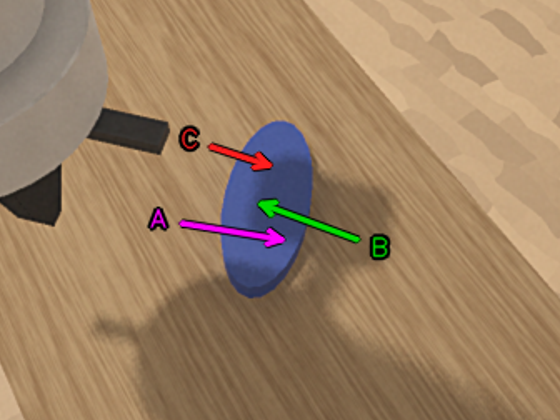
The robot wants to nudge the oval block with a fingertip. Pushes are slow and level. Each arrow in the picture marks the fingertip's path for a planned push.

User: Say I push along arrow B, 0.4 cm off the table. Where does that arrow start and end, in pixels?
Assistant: From (357, 239) to (261, 203)

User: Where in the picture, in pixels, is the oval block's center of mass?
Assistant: (267, 204)

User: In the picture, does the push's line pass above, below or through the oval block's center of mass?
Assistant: Through it

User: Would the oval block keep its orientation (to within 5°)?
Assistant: Yes.
